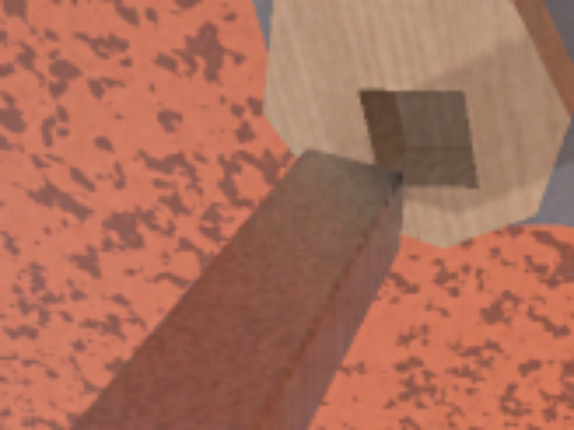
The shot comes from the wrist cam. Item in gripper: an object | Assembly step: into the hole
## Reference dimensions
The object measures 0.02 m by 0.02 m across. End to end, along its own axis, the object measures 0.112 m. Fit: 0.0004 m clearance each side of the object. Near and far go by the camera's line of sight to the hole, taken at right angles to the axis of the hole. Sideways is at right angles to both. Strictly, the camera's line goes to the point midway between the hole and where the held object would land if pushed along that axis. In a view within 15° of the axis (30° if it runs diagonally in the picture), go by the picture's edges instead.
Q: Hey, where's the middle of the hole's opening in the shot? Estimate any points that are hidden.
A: (420, 140)

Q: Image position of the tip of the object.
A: (353, 203)

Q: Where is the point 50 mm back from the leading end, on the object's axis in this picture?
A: (253, 355)

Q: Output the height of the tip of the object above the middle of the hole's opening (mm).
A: 6.8 mm

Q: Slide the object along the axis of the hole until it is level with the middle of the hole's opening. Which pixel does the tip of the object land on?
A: (363, 187)

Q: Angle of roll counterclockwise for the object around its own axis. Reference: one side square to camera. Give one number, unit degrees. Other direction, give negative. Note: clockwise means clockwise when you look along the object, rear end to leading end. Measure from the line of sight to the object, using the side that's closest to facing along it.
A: 24

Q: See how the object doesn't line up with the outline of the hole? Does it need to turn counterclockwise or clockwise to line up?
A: counterclockwise

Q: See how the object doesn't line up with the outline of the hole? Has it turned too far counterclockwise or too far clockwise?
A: clockwise

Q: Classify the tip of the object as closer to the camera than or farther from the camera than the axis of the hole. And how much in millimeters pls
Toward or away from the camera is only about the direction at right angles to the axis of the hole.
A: farther, 17.4 mm

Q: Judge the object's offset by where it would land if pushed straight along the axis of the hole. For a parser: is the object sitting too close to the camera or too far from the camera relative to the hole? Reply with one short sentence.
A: It is too far from the camera.

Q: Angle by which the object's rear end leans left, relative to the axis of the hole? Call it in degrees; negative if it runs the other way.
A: 0

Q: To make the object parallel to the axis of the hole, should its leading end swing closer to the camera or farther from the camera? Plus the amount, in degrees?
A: 0 deg
